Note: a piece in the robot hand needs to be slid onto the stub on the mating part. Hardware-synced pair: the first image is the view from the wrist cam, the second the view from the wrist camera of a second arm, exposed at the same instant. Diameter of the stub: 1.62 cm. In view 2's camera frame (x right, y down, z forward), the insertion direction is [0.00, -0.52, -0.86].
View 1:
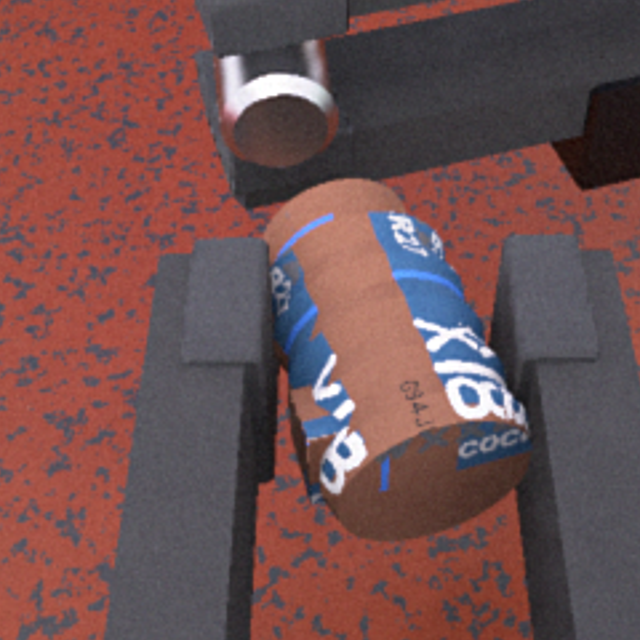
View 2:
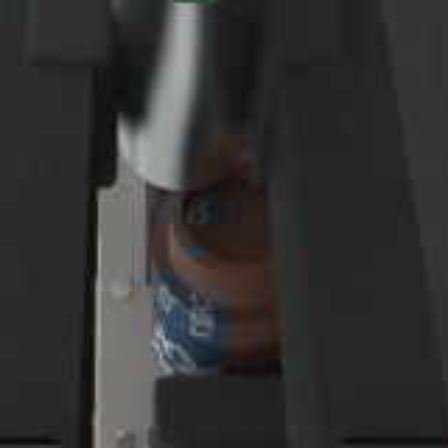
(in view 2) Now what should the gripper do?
Tilt the piece's tail end 8.8 degrees further from the camera, pivoting on its leading end. Shift the piece 9.2 mm to the left and 4.2 mm further from the camera. Then slide it straight on.
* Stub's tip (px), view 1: [281, 131]
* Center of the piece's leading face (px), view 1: [333, 234]
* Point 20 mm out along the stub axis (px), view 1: [297, 237]
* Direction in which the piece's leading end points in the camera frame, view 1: [-0.30, -0.73, 0.61]
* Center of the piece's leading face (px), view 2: [241, 210]
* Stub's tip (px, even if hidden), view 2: [180, 137]
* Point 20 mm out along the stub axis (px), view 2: [177, 196]
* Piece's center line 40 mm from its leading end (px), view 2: [228, 336]
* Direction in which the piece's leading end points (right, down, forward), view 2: [0.00, -0.64, -0.77]
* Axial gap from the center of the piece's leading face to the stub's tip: 12.1 mm
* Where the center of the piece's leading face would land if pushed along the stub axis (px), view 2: [247, 175]
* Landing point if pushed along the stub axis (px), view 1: [322, 173]

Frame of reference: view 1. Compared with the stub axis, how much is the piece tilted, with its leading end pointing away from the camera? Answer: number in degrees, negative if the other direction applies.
-0.9
